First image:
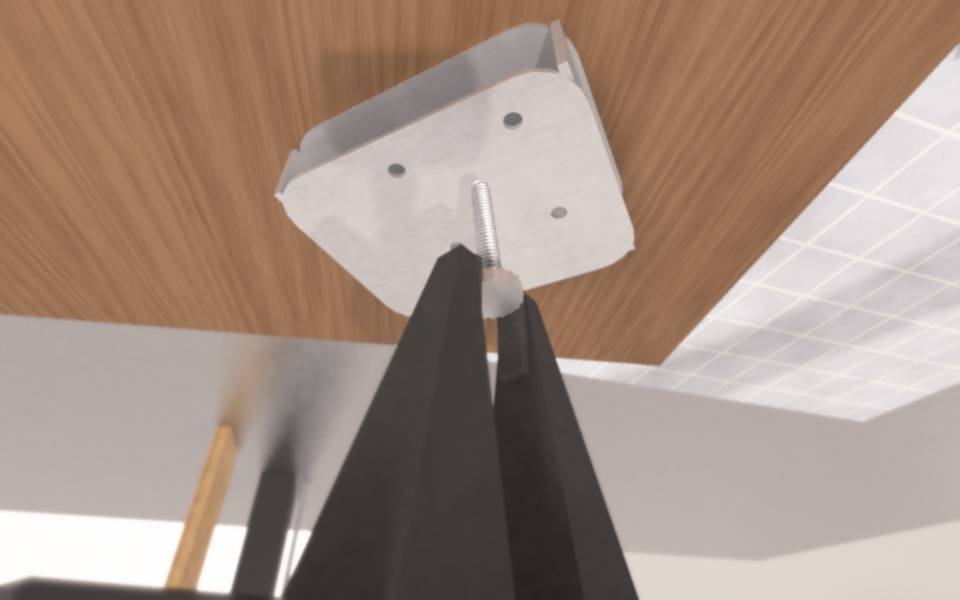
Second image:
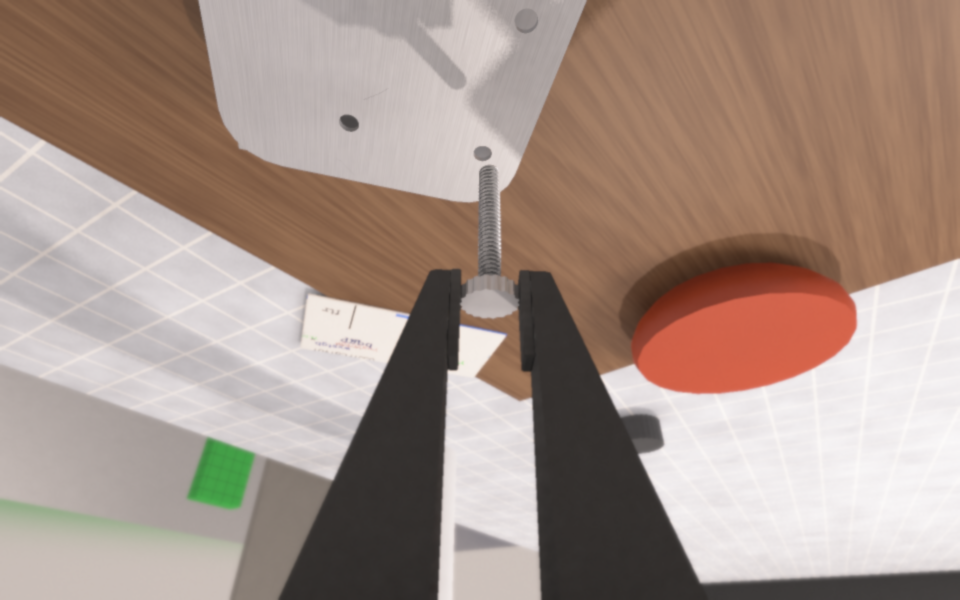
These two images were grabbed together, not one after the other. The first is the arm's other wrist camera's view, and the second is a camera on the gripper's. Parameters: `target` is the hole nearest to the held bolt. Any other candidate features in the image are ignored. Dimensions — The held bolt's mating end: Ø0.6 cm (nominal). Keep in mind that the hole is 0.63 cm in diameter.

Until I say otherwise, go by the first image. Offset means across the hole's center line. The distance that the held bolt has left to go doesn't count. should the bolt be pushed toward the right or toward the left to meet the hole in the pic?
toward the right
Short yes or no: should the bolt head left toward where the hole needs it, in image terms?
No
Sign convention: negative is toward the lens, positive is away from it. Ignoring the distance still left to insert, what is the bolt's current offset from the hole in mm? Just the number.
6
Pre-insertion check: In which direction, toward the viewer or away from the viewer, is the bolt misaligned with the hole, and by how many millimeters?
Away from the viewer, 6 mm
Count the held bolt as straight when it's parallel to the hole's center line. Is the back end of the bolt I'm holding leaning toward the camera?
Yes.
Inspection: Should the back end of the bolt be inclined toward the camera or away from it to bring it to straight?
The back end should be inclined 3.8° away from the camera.
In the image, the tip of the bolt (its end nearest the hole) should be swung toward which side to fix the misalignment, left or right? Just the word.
right
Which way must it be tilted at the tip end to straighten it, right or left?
right
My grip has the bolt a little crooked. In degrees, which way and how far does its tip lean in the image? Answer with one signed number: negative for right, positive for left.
4.6°
